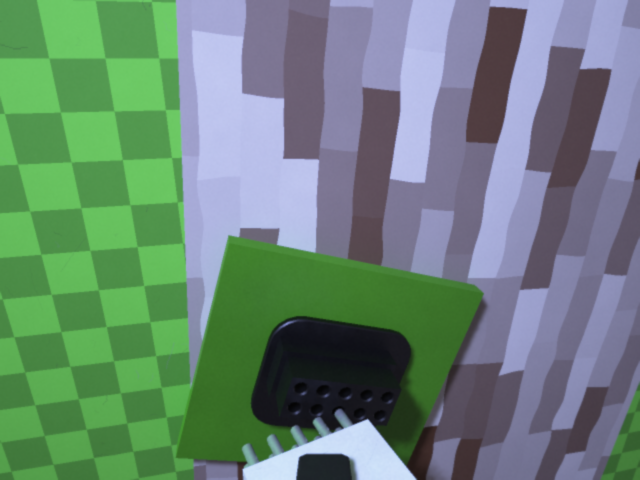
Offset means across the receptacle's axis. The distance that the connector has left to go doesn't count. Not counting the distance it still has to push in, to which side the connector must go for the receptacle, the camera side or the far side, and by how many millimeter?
To the camera side, 1 mm.
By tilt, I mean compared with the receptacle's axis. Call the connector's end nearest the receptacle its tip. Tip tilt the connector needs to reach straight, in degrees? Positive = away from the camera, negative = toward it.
+3.5°
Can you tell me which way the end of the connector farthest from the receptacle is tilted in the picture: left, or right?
Right
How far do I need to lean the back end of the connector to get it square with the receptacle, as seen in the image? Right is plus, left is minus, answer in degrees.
-14.5°
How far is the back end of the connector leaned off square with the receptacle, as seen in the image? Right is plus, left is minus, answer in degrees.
14.5°
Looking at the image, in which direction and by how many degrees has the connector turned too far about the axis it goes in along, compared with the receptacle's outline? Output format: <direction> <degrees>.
counterclockwise 16.9
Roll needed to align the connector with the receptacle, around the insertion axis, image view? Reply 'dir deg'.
cw 16.9
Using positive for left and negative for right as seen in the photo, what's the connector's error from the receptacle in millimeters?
+18 mm
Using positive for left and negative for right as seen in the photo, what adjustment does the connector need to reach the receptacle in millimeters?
-18 mm
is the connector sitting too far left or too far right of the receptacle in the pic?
too far left
